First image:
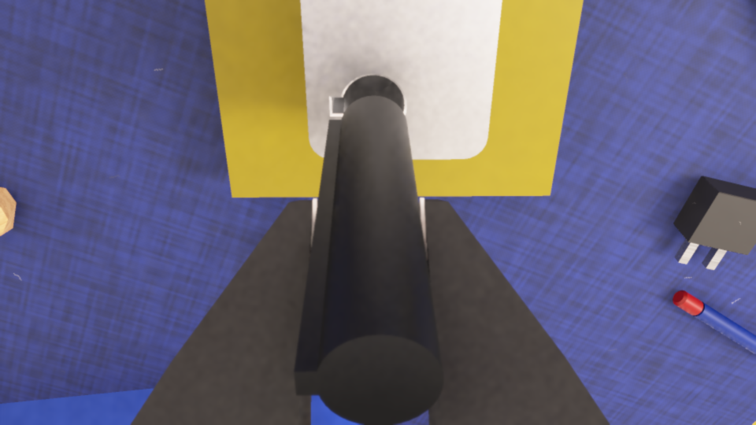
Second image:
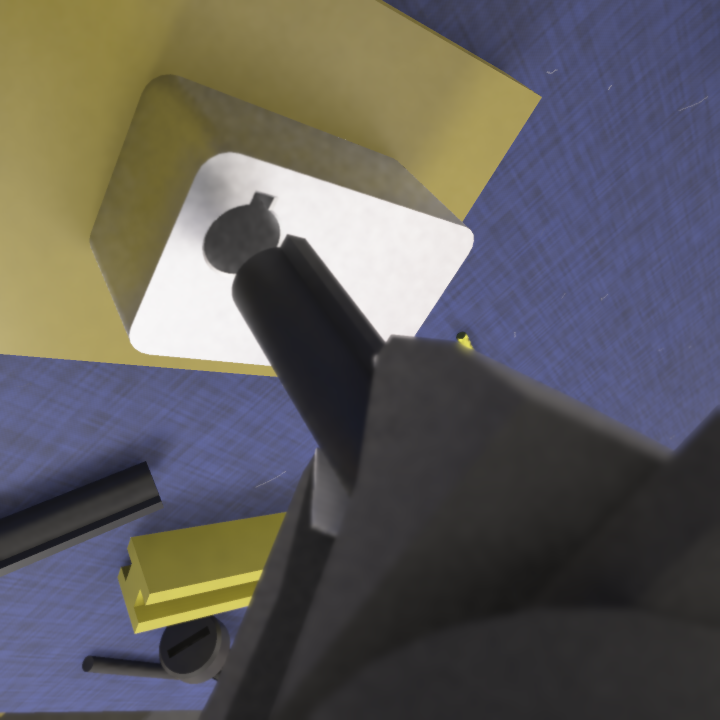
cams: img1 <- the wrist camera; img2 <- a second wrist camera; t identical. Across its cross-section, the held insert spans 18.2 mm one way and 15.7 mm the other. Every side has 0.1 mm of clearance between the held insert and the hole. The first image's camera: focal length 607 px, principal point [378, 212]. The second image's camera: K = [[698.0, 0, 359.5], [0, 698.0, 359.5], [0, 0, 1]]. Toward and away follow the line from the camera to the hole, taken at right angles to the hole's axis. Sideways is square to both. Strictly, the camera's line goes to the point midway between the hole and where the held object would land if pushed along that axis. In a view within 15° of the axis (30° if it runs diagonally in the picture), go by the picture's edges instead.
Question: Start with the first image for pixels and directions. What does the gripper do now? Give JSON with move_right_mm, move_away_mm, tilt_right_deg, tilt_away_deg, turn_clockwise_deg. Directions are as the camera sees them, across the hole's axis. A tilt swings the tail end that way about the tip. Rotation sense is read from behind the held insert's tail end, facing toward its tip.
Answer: {"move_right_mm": 0.0, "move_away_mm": 0.1, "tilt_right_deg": 0, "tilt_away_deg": 0, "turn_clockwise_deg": 0}
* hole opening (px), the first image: [373, 106]
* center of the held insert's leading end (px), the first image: [373, 127]
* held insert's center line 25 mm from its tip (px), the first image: [375, 177]
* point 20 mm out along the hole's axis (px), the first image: [374, 138]
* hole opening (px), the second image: [244, 242]
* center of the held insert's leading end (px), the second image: [271, 283]
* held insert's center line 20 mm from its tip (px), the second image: [318, 352]
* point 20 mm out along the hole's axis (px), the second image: [284, 302]
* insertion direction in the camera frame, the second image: [-0.46, -0.64, 0.61]
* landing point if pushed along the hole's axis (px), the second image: [244, 242]
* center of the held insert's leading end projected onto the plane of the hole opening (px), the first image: [373, 106]
